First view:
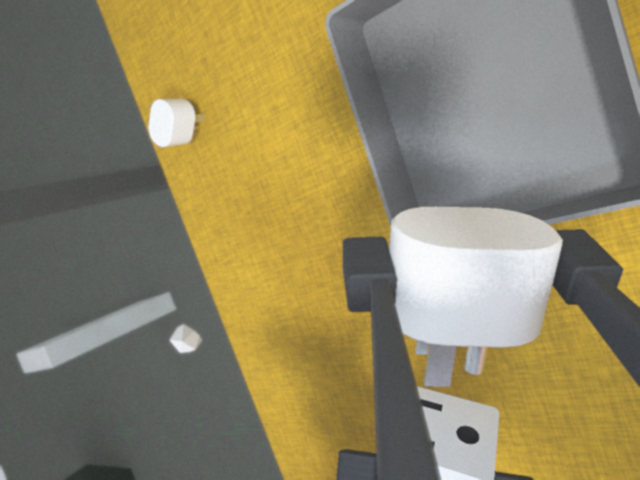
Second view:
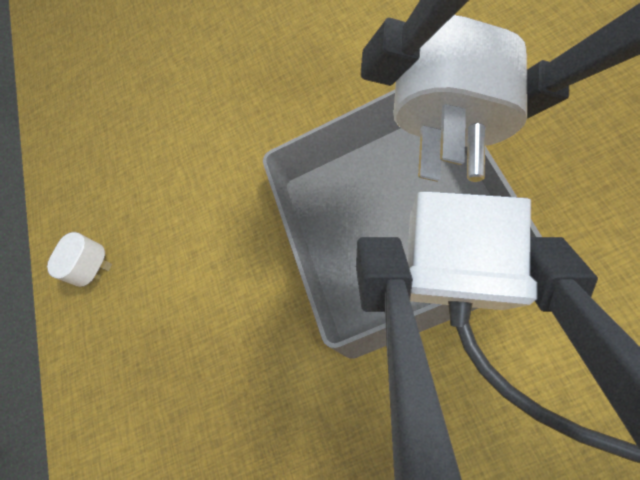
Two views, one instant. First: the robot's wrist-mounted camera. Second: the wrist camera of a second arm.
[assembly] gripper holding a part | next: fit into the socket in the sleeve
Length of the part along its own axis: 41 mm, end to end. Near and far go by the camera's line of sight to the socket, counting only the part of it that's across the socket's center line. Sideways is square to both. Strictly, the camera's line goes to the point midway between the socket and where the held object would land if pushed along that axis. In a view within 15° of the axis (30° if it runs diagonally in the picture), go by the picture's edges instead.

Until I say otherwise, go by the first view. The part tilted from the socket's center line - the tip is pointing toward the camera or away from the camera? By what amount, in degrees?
toward, 5°
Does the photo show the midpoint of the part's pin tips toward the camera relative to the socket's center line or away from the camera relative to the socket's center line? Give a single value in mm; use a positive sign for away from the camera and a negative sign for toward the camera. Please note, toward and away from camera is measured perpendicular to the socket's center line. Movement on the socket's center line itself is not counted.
9
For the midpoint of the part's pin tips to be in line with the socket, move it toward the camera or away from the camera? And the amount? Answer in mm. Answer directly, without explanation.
toward, 9 mm
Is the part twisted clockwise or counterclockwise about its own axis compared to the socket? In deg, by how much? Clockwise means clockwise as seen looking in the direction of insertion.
counterclockwise, 20°
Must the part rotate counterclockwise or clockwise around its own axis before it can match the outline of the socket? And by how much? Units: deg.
clockwise, 20°
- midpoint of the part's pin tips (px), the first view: (450, 369)
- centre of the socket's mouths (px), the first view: (444, 427)
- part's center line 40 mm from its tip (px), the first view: (473, 229)
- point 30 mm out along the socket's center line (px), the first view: (459, 337)
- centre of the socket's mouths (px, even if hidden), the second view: (464, 208)
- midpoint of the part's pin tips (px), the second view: (456, 175)
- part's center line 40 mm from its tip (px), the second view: (460, 52)
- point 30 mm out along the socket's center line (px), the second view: (469, 99)
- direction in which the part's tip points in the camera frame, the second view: [-0.11, 0.96, -0.27]
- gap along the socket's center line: 12 mm
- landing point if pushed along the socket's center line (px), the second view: (454, 216)
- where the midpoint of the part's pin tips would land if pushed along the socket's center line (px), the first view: (445, 401)
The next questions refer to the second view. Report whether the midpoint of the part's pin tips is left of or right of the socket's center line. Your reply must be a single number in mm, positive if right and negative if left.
-2
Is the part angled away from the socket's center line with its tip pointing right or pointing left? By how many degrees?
right, 1°
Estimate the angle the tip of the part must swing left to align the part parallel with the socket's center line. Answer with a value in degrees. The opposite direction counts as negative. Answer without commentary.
1
